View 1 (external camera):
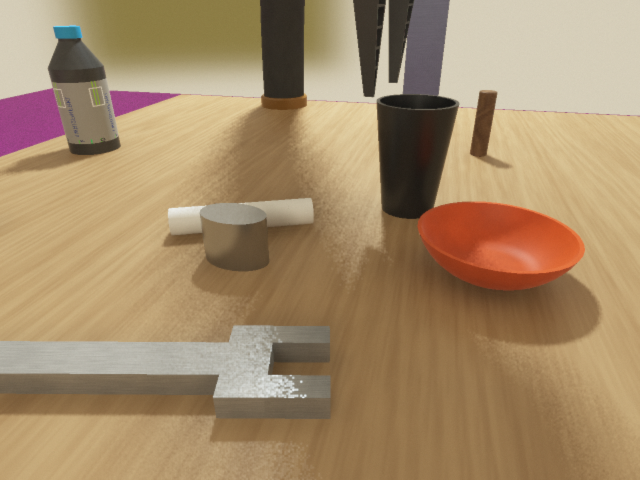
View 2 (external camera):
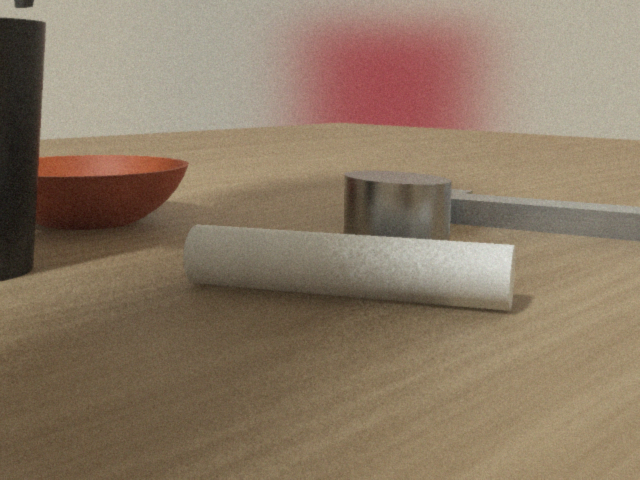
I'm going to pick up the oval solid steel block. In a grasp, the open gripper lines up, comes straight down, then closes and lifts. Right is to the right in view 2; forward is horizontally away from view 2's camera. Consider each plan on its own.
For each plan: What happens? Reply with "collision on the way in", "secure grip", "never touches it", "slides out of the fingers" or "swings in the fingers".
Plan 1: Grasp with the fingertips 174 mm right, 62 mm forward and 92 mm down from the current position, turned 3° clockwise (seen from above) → secure grip
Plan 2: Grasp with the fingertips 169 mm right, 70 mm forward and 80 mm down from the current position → secure grip
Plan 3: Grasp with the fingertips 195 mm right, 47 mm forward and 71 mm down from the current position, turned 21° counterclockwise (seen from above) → slides out of the fingers
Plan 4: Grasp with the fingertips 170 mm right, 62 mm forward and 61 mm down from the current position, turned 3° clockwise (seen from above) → never touches it
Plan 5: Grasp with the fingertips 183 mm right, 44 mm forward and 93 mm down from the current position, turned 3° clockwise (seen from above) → collision on the way in
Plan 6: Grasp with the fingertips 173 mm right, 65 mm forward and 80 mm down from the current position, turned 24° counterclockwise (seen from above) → secure grip
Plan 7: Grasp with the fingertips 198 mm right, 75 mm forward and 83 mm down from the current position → collision on the way in
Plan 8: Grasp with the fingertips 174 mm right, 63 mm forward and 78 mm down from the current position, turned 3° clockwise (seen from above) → secure grip
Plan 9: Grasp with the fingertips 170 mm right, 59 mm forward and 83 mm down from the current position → secure grip
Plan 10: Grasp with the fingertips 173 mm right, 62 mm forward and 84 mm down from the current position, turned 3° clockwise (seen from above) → secure grip
